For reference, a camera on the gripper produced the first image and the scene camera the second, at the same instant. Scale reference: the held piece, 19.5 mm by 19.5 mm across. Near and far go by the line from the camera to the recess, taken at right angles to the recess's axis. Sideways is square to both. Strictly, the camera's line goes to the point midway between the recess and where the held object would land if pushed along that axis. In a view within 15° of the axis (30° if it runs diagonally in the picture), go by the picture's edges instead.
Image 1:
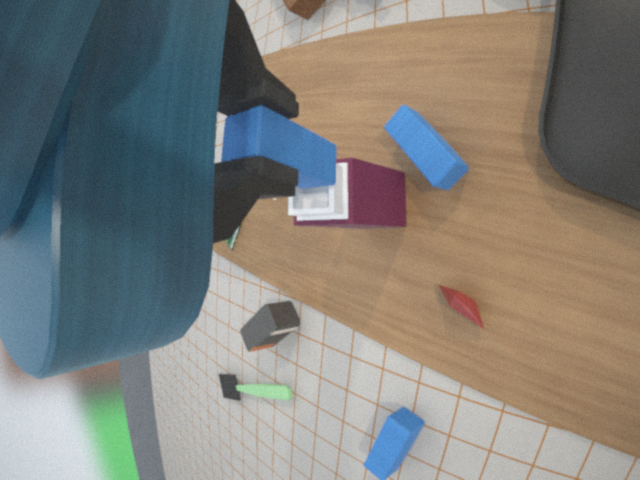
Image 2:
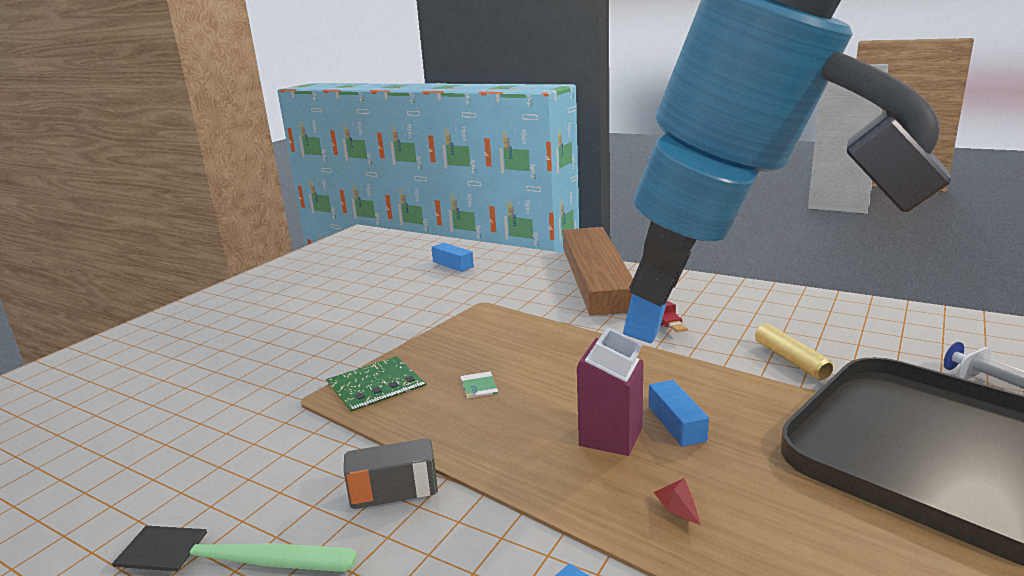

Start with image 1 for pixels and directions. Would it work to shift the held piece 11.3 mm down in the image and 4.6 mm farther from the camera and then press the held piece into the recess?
No. Swing the held piece's back end 9.5° closer to the camera, pivoting on its tip. Then make that move, and push it straight in.
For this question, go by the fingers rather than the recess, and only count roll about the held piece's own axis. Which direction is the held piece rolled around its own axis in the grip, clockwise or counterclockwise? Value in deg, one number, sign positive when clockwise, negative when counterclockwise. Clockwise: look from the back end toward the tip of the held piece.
-0.3
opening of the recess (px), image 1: [310, 188]
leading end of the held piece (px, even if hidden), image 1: [319, 167]
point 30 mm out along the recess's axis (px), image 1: [279, 179]
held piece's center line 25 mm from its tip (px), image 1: [285, 153]
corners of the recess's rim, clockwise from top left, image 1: [292, 170], [328, 166], [329, 207], [292, 209]
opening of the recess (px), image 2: [619, 343]
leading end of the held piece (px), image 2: [640, 333]
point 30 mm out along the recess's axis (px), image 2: [636, 305]
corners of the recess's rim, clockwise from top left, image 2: [609, 330], [638, 343], [630, 358], [600, 343]
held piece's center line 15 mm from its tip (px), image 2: [645, 313]
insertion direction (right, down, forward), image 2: [-0.27, 0.82, 0.50]
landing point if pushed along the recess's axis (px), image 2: [635, 344]
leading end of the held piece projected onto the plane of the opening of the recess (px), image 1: [326, 170]
